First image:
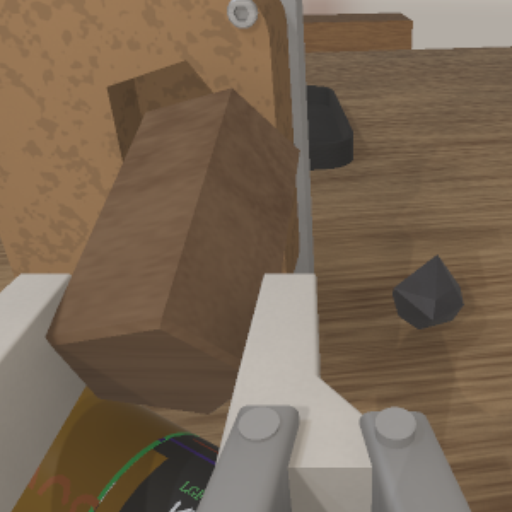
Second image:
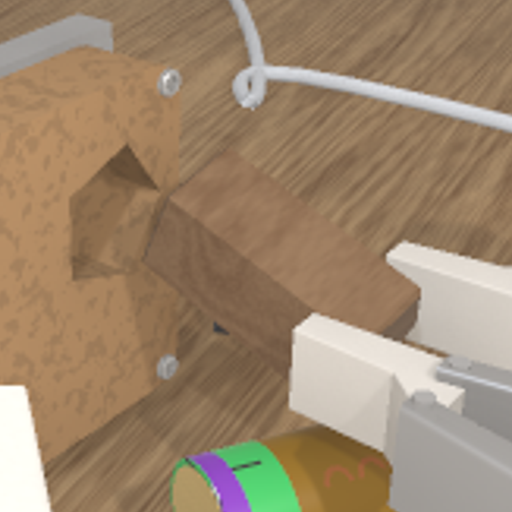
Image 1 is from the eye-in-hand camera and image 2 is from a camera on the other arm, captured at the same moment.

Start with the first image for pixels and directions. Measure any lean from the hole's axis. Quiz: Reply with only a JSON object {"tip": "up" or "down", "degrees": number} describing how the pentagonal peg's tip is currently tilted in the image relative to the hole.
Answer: {"tip": "up", "degrees": 21}
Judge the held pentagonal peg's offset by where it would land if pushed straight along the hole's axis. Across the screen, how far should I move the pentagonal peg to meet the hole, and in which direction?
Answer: 15.7 mm to the left
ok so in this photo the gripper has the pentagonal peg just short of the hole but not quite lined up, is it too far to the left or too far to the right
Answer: too far to the right
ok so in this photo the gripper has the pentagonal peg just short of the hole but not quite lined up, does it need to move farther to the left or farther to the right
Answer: farther to the left
